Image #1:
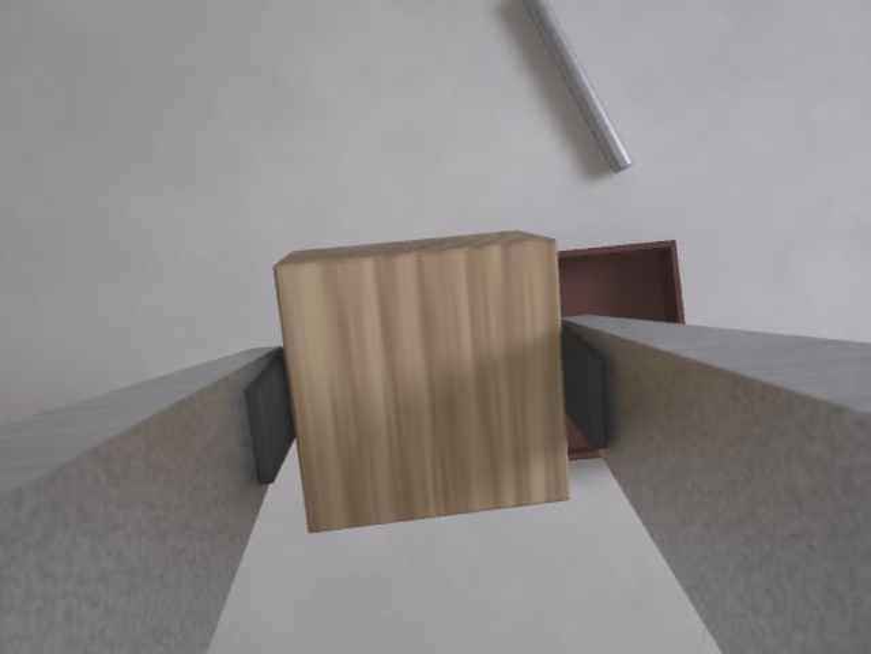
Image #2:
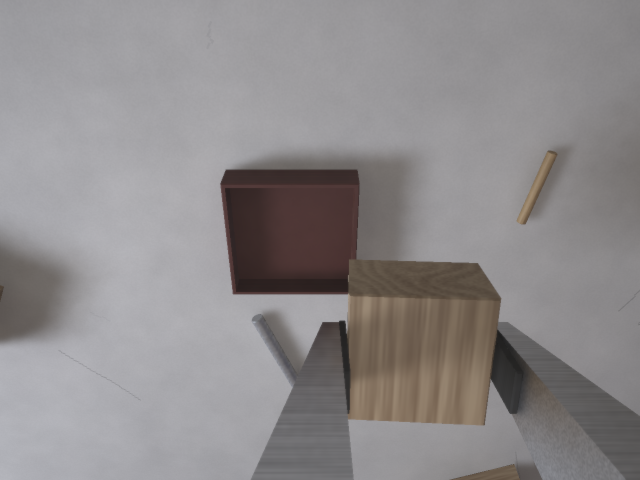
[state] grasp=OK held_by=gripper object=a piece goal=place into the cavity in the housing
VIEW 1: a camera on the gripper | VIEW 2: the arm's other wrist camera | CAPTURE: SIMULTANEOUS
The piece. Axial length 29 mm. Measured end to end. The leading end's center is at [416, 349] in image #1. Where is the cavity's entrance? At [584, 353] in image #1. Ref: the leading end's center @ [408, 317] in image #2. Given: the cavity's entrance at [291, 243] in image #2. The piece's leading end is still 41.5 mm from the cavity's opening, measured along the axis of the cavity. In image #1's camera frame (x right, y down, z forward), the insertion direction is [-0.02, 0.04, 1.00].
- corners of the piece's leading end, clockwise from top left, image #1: [295, 253], [513, 233], [526, 437], [322, 462]
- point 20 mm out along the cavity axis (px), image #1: [605, 353]
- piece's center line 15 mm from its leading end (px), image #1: [422, 368]
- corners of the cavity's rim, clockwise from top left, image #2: [224, 188], [355, 188], [351, 292], [236, 292]
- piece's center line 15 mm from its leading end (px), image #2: [413, 339]
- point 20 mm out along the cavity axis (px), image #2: [289, 271]
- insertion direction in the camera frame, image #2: [0.00, -0.52, 0.85]
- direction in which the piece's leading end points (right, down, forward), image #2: [0.06, -0.31, 0.95]
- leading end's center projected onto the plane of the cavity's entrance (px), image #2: [394, 253]
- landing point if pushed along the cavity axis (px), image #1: [417, 350]
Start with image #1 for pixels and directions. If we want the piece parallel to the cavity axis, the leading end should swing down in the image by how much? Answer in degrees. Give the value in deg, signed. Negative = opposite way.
+13
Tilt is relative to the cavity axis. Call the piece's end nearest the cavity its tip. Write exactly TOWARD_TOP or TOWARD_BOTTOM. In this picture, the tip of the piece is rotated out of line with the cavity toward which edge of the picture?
TOWARD_TOP
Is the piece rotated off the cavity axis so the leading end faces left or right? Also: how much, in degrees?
5° left
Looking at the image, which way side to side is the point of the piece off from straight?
Left
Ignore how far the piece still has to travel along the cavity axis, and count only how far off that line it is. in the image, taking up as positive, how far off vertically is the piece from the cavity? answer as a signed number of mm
+0.8 mm
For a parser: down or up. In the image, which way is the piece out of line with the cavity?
up
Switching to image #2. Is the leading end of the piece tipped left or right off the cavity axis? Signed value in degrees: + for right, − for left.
+2
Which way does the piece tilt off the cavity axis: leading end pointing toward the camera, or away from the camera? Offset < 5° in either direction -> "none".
away
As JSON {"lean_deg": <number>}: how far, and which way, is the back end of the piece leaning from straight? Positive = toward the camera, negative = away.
{"lean_deg": 14}
